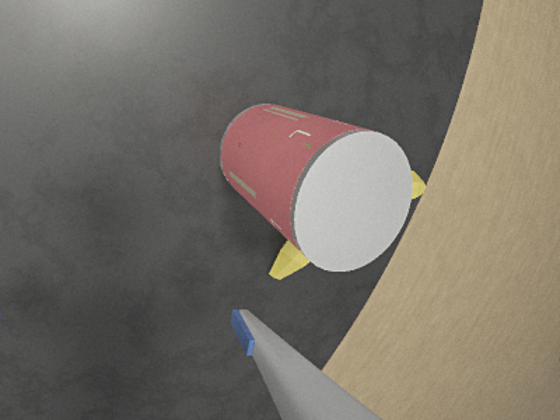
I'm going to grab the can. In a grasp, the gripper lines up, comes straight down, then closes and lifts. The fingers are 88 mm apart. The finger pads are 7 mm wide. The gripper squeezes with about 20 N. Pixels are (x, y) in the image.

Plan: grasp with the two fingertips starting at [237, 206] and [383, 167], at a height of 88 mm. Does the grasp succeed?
Yes
